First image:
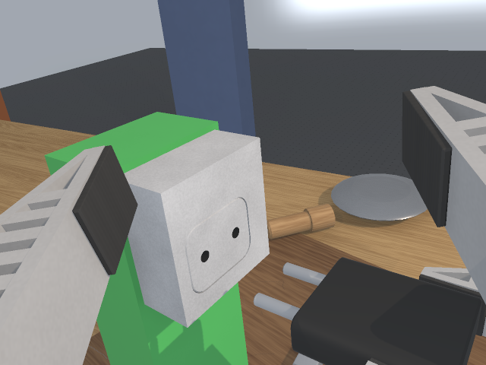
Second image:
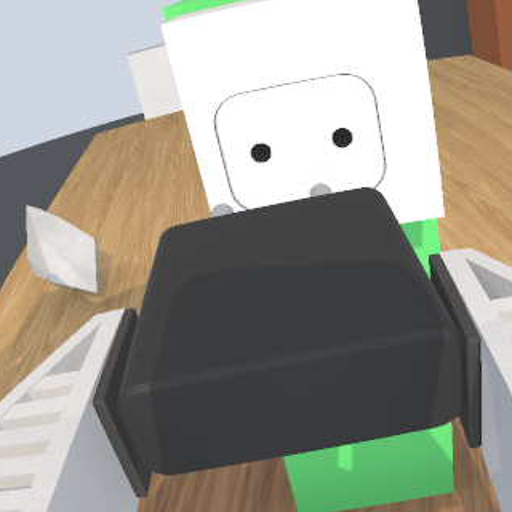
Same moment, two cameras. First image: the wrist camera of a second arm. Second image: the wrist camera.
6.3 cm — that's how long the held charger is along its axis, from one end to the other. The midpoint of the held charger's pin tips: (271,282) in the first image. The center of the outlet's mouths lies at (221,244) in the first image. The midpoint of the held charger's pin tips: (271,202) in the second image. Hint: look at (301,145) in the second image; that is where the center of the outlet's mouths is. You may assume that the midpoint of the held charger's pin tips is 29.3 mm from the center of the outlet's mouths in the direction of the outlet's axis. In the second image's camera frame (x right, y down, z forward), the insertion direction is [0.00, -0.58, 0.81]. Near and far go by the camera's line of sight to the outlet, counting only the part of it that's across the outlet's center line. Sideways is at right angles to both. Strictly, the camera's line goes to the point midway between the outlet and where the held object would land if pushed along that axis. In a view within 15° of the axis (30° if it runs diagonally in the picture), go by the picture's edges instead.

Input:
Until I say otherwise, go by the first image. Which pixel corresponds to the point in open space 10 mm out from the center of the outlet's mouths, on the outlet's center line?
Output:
(240,251)

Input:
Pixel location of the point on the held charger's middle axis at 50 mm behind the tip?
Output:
(418,336)

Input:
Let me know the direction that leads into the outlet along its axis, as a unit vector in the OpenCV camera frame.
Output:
[-0.79, -0.20, 0.58]

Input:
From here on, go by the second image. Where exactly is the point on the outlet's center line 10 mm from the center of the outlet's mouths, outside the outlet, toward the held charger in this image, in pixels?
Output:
(303,157)

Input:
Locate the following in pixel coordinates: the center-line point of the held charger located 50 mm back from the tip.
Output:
(287,344)

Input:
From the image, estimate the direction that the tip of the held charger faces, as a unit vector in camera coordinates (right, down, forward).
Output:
[-0.04, -0.57, 0.82]

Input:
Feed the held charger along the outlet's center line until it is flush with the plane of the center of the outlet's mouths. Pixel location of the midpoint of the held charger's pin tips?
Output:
(271,158)

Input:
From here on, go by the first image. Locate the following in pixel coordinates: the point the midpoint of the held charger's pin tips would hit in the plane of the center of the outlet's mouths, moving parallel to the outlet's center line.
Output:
(209,257)

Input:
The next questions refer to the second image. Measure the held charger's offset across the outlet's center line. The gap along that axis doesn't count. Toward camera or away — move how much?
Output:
3 mm toward the camera.

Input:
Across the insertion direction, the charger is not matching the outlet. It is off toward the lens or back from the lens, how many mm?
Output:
Back from the lens, 3 mm.

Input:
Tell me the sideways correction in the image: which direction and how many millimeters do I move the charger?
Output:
Right, 7 mm

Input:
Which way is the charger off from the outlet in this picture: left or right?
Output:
left

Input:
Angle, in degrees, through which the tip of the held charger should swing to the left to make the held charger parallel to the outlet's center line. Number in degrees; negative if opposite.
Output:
-2.3

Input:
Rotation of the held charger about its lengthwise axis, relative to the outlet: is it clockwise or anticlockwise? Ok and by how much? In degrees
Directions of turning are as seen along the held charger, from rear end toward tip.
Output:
clockwise, 0.3°
